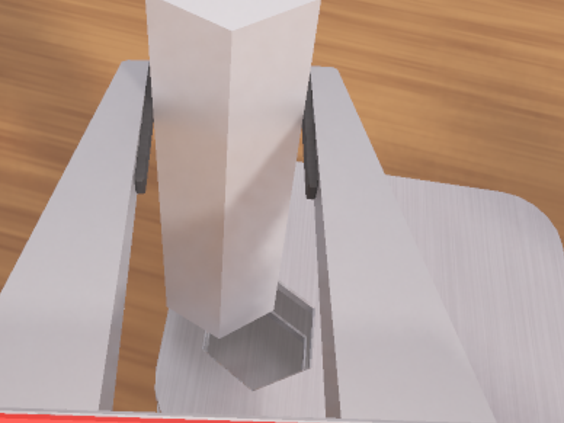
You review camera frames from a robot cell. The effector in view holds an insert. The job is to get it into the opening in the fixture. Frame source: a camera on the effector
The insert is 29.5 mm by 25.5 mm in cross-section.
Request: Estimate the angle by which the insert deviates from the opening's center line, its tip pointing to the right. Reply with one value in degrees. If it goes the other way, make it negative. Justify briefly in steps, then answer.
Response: Tip at x=221, y=279
50 mm back along its center line: x=225, y=159
If it were straight, that would be at x=231, y=160
The difference has a component of 5.4 px to the left
At about 5.02 px/mm, that's 5.4 / 5.02 = 1.1 mm
Its top leans asin(1.1 / 50) = 1° that way, so its tip points to the right
Answer: 1
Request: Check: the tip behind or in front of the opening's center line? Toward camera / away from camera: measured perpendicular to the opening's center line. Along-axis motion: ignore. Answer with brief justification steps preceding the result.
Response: Tip at x=221, y=279, opening at x=260, y=327
Gap along the axis ≈ 11.3 mm
Pushed straight in, it lands at x=219, y=300
Its miss has a component of 21.0 px away from the viewer
Scale that way ≈ 3.81 px/mm
Offset = 21.0 / 3.81 = 5.5 mm
Answer: Behind
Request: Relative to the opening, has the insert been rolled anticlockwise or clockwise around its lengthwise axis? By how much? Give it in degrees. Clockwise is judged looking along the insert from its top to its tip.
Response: 7° anticlockwise
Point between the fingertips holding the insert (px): x=229, y=69
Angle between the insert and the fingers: 90°
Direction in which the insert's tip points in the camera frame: [-0.03, 0.70, 0.71]
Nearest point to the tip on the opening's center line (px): x=263, y=307
